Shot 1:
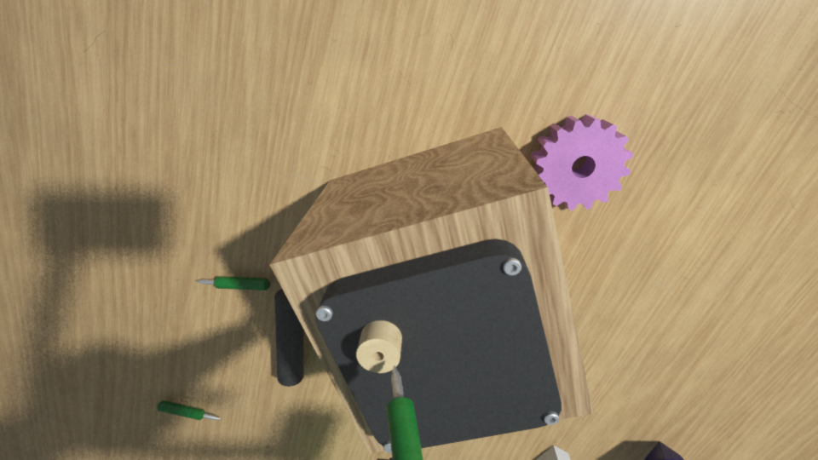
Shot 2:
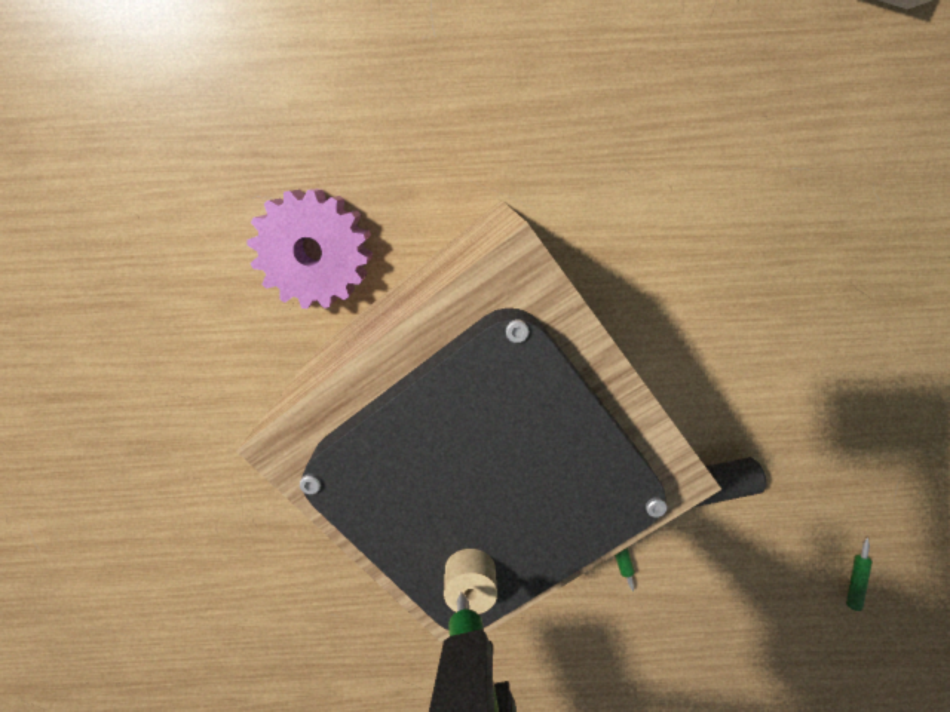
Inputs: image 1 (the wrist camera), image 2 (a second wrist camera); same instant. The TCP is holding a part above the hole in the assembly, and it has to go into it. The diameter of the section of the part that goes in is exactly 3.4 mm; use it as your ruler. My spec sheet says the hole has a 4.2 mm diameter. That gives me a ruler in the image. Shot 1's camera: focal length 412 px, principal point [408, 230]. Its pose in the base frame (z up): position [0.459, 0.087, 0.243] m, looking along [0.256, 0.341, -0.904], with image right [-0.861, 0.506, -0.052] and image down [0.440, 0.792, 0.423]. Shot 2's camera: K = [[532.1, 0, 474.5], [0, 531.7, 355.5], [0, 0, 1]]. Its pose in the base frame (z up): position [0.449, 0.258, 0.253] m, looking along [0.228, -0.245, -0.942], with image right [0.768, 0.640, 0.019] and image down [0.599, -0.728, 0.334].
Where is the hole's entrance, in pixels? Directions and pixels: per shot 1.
[378, 356]

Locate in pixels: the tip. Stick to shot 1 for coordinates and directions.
[394, 365]

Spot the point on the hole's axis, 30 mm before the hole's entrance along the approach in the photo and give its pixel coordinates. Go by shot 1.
[365, 428]

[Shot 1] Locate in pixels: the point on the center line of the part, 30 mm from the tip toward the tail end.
[406, 452]

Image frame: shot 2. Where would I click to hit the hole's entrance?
[470, 594]

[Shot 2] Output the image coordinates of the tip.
[461, 592]

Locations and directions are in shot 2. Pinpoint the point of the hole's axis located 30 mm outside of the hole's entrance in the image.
[472, 688]

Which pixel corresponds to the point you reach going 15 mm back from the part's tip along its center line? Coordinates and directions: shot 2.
[465, 623]

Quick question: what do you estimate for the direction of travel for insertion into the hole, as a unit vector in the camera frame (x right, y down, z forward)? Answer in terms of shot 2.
[-0.02, -0.33, 0.94]

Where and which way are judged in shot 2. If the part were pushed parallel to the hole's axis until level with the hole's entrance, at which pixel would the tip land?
[461, 579]

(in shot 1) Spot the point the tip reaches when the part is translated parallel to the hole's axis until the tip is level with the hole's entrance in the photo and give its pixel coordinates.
[395, 355]

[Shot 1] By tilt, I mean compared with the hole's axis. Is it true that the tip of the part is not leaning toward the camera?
No

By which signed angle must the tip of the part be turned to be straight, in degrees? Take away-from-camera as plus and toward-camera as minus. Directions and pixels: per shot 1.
+7°

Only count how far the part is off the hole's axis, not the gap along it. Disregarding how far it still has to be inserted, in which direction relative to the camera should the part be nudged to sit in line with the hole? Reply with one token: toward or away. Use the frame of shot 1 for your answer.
away

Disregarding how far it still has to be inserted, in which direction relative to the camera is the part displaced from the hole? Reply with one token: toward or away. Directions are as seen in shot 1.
toward

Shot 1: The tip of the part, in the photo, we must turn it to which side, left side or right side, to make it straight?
right

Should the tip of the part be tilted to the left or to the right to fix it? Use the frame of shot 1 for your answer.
The tip should be tilted to the right.
